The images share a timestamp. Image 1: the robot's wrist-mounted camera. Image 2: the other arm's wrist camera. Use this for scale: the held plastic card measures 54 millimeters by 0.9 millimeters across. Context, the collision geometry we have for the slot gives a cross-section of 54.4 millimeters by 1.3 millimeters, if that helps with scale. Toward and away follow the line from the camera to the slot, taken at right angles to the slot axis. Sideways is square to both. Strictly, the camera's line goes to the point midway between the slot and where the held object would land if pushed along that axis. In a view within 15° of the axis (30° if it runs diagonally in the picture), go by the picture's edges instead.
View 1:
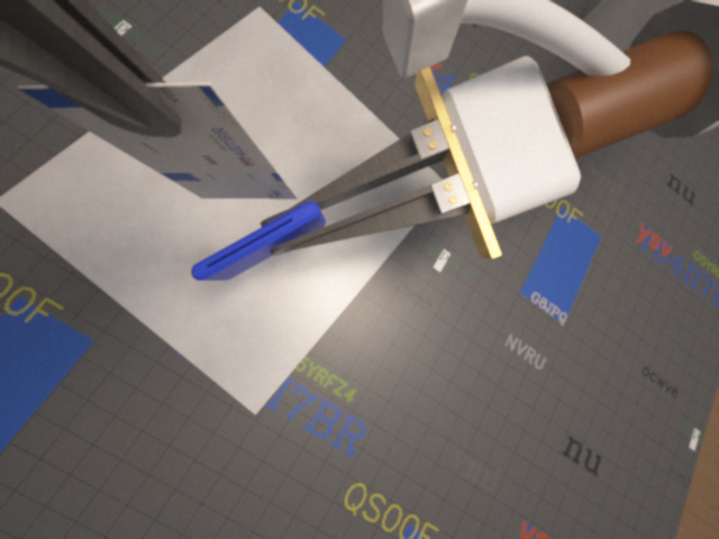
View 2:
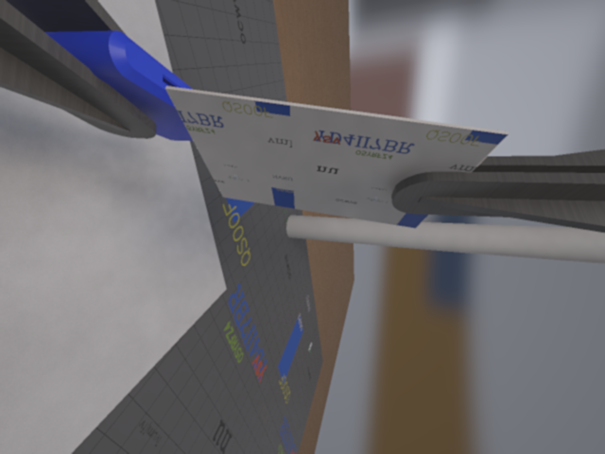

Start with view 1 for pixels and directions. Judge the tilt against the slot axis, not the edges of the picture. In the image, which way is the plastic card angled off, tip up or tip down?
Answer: Tip down
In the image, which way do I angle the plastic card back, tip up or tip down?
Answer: Tip up
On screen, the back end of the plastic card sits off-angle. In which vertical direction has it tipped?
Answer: Up
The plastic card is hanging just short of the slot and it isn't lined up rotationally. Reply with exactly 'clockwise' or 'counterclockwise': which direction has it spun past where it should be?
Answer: clockwise
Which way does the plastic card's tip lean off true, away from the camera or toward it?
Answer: Toward
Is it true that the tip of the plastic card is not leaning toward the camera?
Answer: No
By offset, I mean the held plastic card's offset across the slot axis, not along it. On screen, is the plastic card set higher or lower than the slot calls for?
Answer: higher
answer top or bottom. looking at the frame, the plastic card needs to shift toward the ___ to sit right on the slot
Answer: bottom
